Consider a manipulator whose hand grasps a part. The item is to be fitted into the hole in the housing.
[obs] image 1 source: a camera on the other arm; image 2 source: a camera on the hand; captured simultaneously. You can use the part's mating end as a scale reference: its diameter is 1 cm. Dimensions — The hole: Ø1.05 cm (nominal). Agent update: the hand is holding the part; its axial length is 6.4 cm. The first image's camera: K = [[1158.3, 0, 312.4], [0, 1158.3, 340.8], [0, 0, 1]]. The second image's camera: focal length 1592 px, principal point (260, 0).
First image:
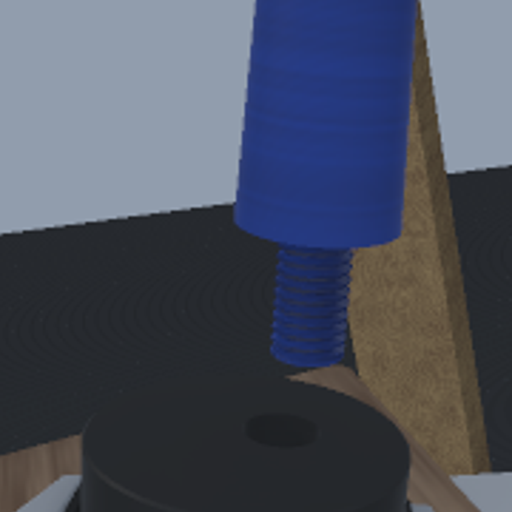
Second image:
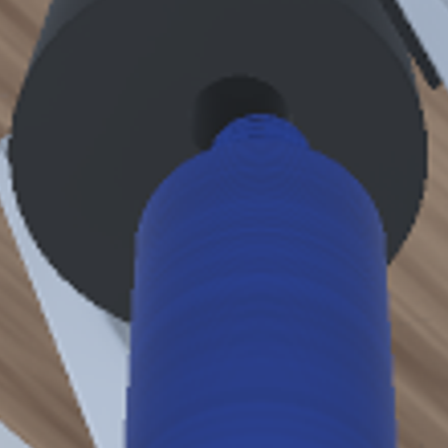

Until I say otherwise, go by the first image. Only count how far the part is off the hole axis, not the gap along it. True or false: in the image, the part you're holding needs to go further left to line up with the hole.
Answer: True

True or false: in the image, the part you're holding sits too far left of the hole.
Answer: False
